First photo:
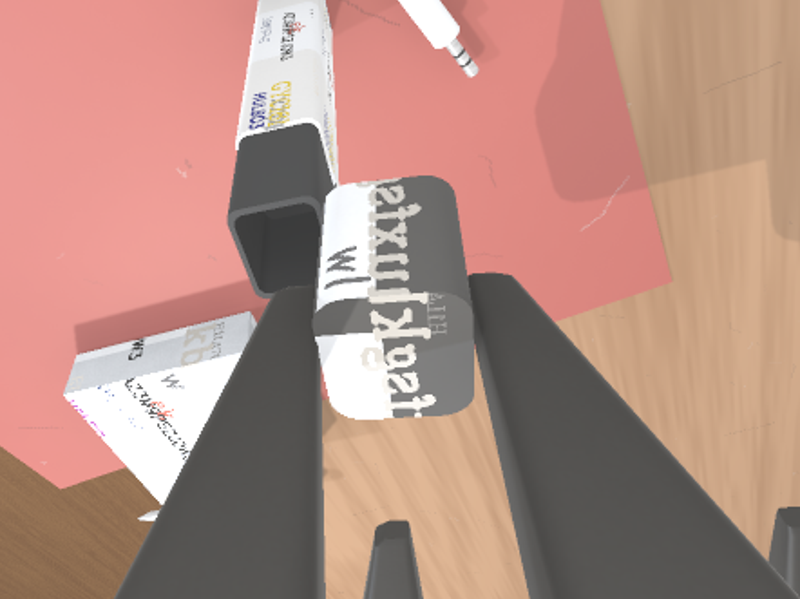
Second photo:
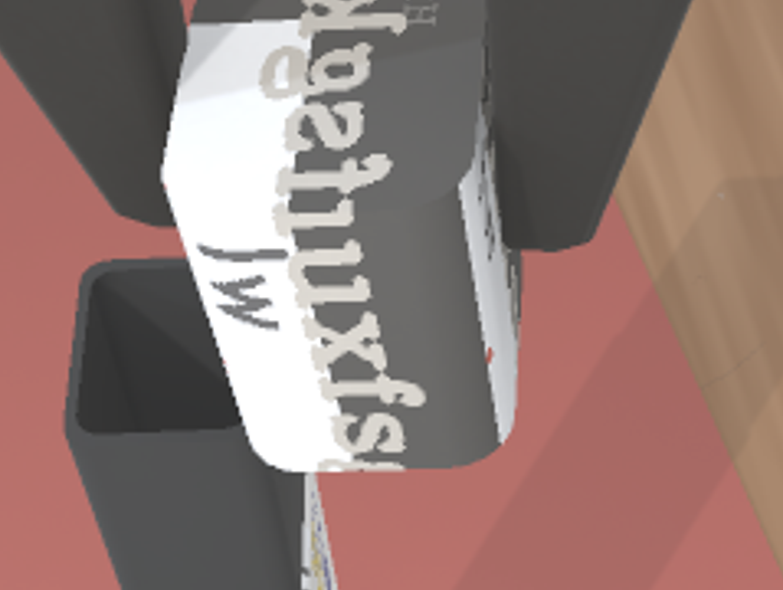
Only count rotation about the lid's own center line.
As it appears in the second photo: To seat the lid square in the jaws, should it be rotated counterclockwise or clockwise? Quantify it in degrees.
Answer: clockwise, 4 deg
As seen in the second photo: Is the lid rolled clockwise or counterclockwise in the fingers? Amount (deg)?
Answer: counterclockwise, 4 deg
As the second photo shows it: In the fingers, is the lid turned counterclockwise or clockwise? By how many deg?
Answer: counterclockwise, 4 deg
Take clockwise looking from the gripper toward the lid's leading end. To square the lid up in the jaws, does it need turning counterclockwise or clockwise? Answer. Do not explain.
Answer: clockwise
